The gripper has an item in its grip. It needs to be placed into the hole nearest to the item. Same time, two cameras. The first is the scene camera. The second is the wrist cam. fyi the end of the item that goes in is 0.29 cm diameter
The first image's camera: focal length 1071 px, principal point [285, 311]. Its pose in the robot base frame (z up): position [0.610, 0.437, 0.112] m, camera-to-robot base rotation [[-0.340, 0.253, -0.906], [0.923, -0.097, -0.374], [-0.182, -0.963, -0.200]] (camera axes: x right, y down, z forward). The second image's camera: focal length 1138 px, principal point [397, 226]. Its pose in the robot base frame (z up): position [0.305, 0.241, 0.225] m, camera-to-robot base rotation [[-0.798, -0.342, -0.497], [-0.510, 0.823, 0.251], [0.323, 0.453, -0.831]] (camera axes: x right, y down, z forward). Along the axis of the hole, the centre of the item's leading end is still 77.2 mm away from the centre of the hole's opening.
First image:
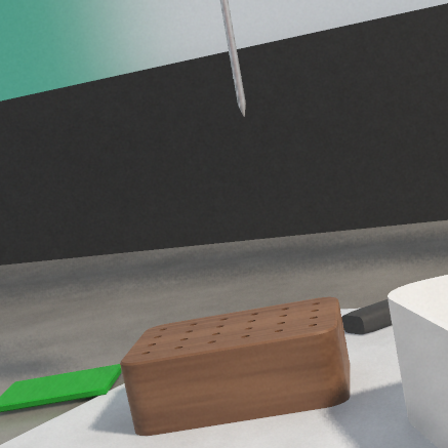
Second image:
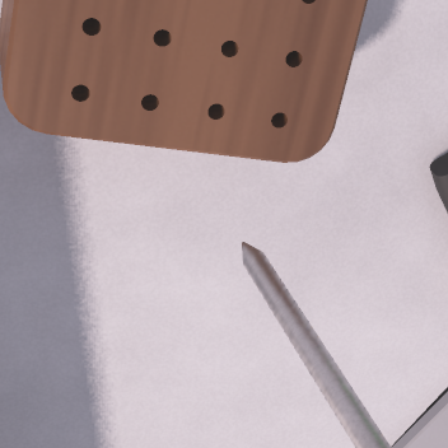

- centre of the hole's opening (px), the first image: [281, 323]
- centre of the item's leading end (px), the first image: [243, 116]
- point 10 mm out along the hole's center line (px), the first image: [276, 297]
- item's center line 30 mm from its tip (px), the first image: [229, 31]
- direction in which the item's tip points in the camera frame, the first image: [0.17, 0.98, 0.10]
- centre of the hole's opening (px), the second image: [162, 38]
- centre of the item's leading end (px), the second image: [243, 243]
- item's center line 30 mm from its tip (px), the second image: [333, 384]
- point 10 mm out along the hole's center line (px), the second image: [171, 56]
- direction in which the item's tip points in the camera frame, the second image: [-0.41, -0.47, 0.78]
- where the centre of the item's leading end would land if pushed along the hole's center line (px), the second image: [152, 42]
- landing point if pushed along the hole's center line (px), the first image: [283, 323]

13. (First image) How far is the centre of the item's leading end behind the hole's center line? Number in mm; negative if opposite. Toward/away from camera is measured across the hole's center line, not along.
-1.7

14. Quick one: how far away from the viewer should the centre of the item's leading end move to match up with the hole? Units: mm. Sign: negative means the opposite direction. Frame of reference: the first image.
1.7

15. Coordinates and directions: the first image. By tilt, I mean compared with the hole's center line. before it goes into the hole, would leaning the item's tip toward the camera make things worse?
yes

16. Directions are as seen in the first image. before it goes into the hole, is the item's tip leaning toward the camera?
yes

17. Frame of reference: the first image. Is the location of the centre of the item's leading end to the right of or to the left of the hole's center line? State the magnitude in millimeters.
right, 0.8 mm

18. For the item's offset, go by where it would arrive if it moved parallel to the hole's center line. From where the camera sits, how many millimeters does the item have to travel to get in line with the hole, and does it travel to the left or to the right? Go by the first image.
0.8 mm, to the left

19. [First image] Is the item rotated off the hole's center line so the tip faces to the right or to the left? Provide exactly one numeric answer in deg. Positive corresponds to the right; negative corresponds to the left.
-1

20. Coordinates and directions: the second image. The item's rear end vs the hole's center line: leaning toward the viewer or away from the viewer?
away

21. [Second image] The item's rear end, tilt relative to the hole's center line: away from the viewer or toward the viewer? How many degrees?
away, 4 degrees
